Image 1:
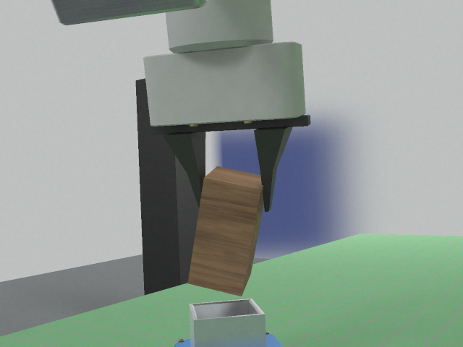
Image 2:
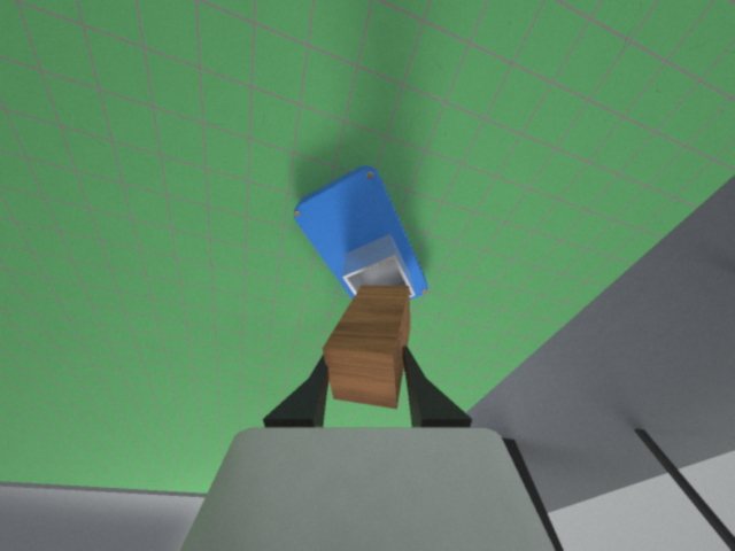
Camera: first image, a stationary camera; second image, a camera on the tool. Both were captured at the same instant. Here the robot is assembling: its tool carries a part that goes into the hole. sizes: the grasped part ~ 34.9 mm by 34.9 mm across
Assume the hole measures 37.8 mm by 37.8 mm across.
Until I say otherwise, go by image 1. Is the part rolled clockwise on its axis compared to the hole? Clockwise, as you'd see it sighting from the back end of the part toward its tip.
yes
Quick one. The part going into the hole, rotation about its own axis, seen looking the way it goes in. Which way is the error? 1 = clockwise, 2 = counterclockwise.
1
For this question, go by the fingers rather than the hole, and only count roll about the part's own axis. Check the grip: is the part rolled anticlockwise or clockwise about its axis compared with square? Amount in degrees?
anticlockwise, 6 degrees
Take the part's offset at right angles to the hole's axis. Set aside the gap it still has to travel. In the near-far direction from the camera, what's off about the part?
It's too far from the camera.
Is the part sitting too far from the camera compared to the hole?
Yes
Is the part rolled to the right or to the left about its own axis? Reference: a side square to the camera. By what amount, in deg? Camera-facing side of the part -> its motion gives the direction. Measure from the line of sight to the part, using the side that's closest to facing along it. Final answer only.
left, 9 degrees
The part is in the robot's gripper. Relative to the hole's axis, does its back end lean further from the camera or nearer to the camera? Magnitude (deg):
nearer, 16 degrees
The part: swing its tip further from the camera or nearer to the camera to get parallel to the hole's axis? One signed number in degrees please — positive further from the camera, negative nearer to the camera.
-16
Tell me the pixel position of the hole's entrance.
(224, 308)
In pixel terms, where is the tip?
(220, 278)
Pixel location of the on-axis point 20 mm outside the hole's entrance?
(223, 277)
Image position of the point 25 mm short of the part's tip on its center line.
(226, 243)
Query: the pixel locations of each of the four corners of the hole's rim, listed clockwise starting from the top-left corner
(193, 304), (248, 299), (259, 313), (198, 318)
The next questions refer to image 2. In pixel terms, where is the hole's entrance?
(380, 286)
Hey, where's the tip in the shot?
(386, 306)
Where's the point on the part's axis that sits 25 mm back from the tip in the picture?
(379, 326)
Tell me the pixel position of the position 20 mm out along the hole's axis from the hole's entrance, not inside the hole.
(381, 303)
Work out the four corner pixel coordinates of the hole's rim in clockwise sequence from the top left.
(347, 278), (392, 259), (410, 294), (369, 309)
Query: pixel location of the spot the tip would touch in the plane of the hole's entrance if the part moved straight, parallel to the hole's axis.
(384, 290)
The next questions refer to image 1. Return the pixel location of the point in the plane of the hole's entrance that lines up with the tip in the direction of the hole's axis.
(221, 306)
